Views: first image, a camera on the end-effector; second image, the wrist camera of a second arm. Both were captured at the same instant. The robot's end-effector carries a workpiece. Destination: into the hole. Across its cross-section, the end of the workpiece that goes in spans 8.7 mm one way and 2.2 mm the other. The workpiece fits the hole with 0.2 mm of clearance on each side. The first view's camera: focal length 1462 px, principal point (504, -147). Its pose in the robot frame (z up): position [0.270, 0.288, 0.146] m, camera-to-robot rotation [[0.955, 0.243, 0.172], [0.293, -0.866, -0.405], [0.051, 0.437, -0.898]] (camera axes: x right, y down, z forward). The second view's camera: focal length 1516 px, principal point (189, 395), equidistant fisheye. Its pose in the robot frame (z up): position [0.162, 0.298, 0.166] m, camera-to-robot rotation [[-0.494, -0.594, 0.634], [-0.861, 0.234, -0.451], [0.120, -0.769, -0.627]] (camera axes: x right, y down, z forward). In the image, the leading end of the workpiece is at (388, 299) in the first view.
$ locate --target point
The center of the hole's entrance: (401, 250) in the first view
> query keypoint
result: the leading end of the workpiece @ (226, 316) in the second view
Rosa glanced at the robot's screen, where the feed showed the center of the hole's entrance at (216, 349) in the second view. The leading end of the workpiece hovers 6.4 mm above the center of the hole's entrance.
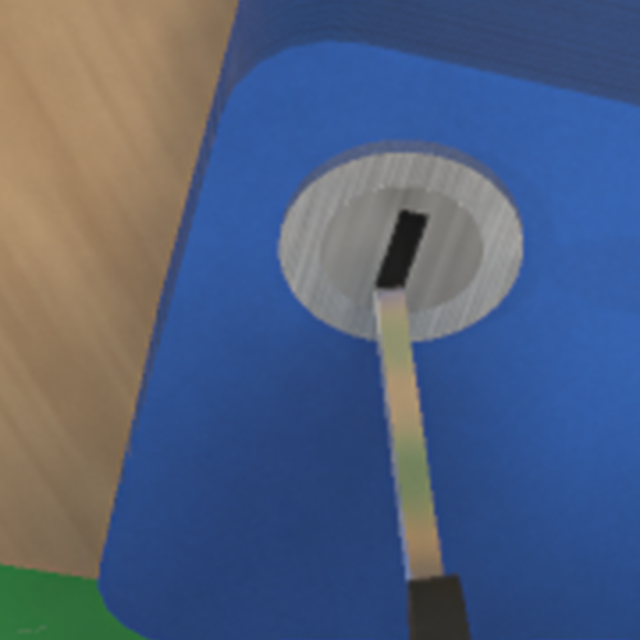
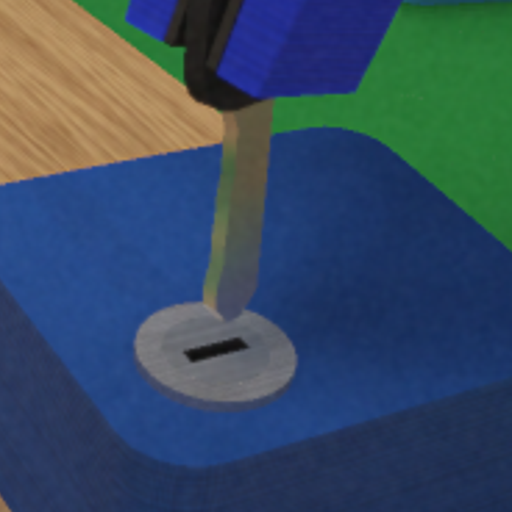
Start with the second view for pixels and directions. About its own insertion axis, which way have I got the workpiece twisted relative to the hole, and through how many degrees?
Counterclockwise, through 17 degrees.
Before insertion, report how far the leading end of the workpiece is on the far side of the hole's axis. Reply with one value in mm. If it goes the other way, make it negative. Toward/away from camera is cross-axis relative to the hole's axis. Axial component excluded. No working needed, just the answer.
-0.9
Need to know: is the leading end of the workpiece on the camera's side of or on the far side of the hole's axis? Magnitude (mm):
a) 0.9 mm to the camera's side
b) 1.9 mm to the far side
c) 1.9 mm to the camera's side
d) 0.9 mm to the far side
a
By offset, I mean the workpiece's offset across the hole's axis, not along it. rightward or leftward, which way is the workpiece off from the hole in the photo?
rightward
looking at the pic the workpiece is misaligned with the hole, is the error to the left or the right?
to the right
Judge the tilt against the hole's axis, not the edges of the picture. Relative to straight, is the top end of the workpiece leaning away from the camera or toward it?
It leans 6 degrees away from the camera.
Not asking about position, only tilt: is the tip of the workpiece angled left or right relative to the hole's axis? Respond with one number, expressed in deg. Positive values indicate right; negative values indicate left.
4
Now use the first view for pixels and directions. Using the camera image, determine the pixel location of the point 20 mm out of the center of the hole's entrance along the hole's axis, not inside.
(398, 427)
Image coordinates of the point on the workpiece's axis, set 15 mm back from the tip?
(407, 442)
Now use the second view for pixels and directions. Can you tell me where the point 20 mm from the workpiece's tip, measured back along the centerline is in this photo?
(238, 178)
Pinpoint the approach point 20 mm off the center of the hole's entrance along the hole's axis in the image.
(236, 225)
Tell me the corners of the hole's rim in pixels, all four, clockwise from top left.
(181, 351), (239, 336), (249, 348), (191, 363)
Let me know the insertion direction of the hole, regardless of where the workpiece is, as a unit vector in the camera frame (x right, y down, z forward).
[-0.12, 0.77, 0.63]
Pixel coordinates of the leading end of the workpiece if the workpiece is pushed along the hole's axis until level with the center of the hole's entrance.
(220, 354)
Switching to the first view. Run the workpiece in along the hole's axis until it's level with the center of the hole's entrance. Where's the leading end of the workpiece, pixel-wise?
(389, 248)
